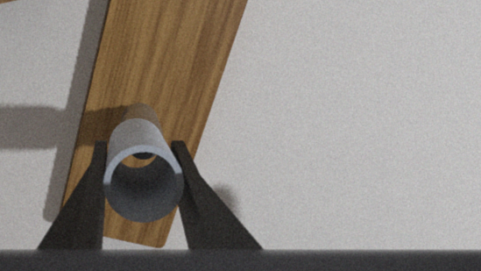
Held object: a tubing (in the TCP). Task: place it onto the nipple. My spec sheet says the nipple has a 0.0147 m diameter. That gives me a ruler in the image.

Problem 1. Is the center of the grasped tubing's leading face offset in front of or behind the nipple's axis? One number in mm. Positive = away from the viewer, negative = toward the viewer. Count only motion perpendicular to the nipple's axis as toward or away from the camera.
-0.6

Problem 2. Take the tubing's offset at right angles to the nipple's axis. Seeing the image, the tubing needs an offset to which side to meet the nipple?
The right

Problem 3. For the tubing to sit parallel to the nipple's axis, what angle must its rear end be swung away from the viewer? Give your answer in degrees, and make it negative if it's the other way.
7.7

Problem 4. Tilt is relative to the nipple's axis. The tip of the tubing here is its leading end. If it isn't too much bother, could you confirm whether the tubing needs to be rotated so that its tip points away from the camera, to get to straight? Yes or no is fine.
No

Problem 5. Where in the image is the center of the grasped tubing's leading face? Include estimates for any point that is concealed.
(136, 145)

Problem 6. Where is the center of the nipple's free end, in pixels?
(144, 143)

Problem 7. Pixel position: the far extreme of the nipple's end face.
(147, 159)

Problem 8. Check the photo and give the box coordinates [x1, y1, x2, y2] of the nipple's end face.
[127, 127, 160, 159]

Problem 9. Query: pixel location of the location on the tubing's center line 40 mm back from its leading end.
(142, 175)

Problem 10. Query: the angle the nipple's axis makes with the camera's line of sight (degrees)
18.5°
